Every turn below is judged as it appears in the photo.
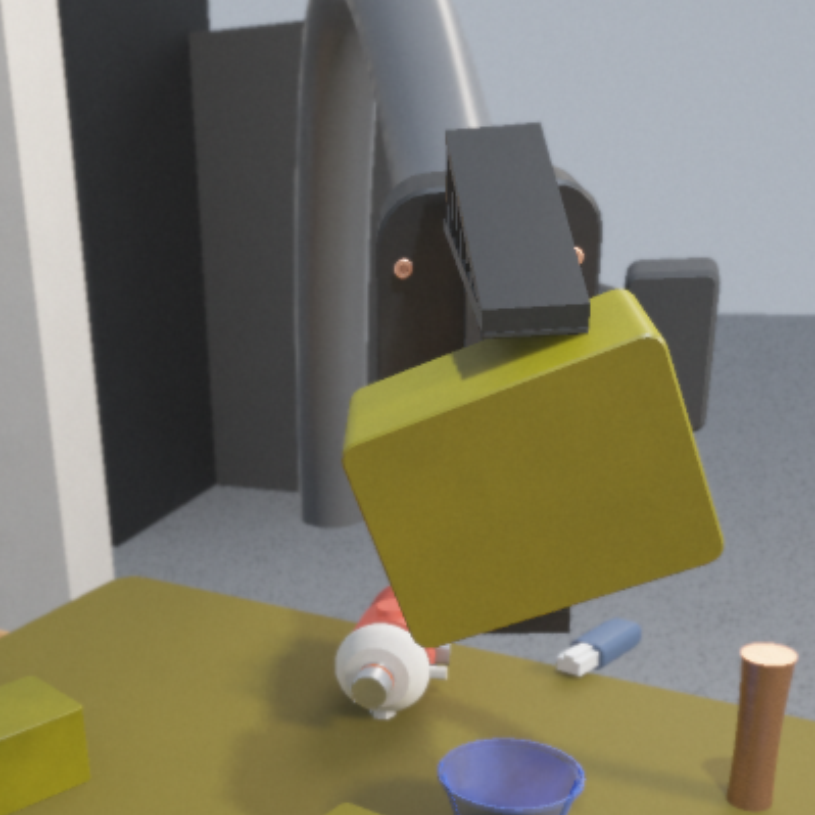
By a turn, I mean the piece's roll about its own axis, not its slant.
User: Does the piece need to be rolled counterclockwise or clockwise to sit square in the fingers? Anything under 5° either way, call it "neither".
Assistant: clockwise
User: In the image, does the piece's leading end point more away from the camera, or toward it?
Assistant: toward
